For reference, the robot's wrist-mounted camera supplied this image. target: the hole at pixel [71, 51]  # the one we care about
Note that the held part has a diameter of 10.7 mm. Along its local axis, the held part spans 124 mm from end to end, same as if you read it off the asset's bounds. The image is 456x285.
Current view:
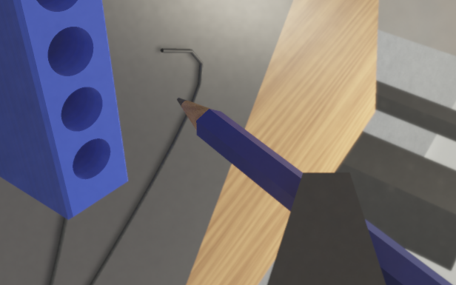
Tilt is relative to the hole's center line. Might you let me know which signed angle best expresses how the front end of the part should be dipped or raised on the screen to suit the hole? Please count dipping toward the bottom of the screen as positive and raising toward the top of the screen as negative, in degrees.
+9.5°
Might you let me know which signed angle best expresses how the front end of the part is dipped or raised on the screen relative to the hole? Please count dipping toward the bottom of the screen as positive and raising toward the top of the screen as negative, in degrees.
-9.5°
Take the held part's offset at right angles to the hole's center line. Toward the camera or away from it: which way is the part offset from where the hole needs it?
Away
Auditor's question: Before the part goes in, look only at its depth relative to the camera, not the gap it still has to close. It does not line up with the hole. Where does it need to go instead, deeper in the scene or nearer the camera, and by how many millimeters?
Nearer the camera, 9.2 mm
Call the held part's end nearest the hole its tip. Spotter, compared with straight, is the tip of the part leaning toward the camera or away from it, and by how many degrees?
Away from the camera, 9.9°
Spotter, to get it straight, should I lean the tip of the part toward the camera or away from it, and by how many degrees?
Toward the camera, 9.9°
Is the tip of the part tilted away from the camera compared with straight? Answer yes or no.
yes
